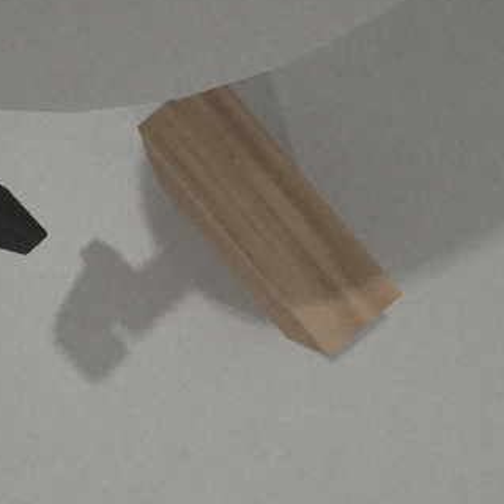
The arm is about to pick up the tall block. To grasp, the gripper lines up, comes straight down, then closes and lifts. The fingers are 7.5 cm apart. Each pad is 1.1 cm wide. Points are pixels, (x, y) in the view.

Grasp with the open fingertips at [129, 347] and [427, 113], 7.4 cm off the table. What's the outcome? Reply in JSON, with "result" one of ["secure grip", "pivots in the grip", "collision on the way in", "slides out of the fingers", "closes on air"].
{"result": "closes on air"}
